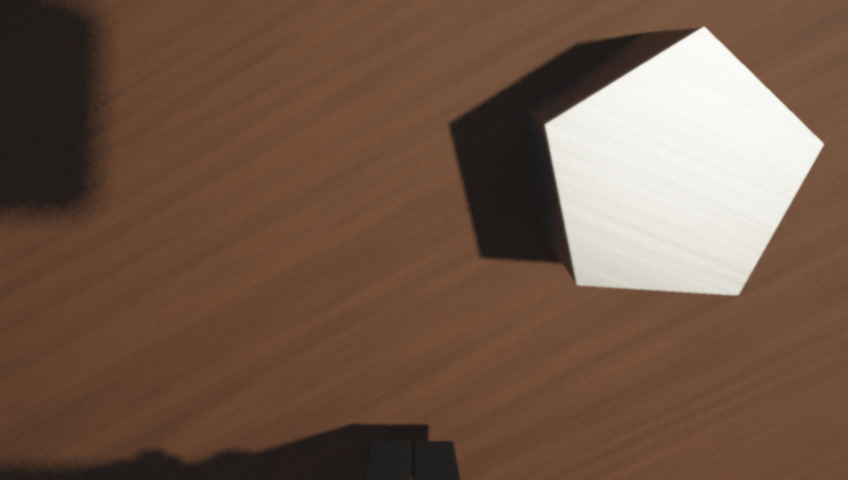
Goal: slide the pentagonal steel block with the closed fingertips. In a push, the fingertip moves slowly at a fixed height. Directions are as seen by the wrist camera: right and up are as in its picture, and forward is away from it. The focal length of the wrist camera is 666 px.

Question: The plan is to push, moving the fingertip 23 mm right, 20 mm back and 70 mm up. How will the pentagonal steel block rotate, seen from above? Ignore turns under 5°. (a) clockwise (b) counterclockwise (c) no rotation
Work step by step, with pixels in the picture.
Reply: The push goes from [411, 465] to [546, 88].
In the picture, it goes mostly up.
The center of mass is at [649, 165]. Projected to the push's height, it's at [642, 162].
The push's line passes left of the center of mass.
Pushing up, left of the center of mass, turns it clockwise.
Answer: a

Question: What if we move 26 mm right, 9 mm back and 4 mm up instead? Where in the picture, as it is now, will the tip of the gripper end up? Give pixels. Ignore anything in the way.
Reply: [552, 463]
